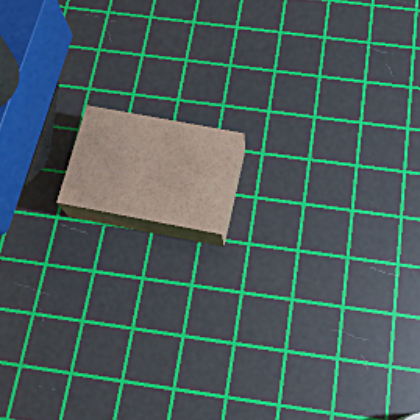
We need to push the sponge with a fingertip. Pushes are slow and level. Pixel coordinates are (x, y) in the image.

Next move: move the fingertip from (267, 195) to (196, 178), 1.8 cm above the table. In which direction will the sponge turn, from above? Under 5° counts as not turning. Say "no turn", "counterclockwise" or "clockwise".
no turn
